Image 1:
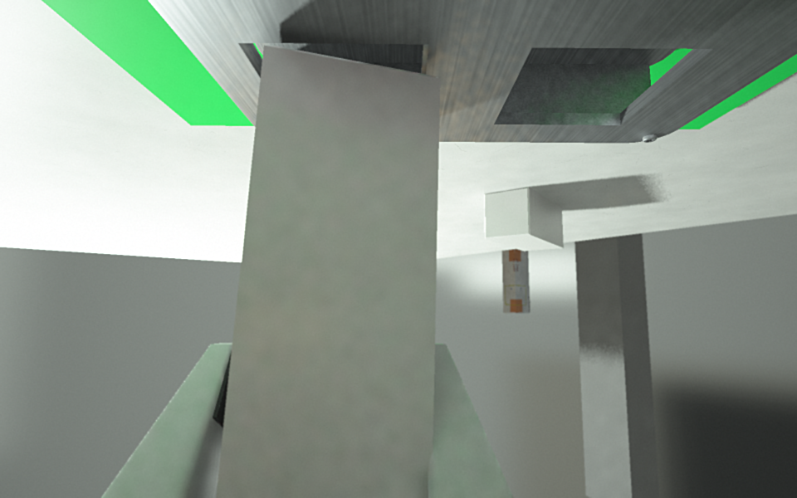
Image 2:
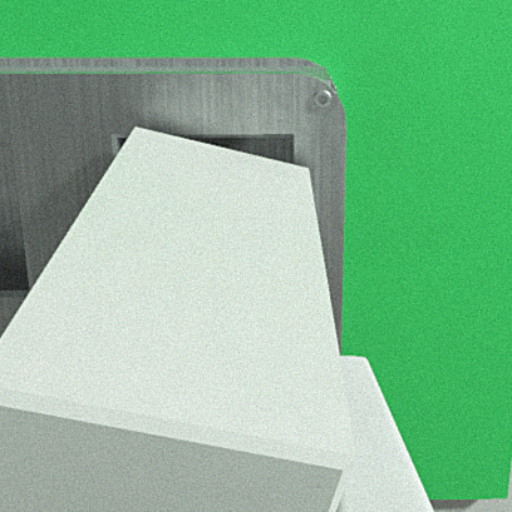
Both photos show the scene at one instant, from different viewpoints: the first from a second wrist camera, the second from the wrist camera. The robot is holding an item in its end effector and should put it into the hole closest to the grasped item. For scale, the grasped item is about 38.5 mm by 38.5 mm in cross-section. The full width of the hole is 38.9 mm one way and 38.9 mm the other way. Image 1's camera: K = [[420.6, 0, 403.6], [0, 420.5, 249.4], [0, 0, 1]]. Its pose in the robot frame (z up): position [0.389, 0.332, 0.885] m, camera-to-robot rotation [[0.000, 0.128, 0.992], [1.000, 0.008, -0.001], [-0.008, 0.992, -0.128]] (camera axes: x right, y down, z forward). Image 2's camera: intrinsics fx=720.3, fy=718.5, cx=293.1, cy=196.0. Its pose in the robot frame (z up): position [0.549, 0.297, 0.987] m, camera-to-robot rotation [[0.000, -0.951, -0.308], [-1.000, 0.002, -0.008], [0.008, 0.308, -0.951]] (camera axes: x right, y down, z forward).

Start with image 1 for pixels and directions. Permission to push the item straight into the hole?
Not yet. Swing the item's tail end 3° further from the camera, pivoting on its leading end. Roll it 15° anticlockwise, as seen from its tail end. Then guide it straight in.

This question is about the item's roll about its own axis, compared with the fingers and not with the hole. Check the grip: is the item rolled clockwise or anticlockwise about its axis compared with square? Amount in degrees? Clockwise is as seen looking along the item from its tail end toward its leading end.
Clockwise, 15°

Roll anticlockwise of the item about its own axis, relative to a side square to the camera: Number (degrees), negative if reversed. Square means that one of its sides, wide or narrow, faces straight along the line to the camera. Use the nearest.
-5
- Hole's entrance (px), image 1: (346, 91)
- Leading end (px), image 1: (346, 102)
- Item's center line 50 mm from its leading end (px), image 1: (333, 293)
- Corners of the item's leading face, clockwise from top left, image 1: (270, 44), (434, 76), (396, 140), (276, 123)
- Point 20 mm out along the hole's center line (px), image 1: (344, 165)
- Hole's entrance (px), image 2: (206, 220)
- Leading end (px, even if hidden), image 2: (204, 224)
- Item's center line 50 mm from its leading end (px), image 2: (179, 345)
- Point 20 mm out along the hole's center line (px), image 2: (195, 253)
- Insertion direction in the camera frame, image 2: [-0.01, -0.31, 0.95]
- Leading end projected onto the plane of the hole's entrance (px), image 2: (206, 220)
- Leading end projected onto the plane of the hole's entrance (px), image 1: (346, 91)
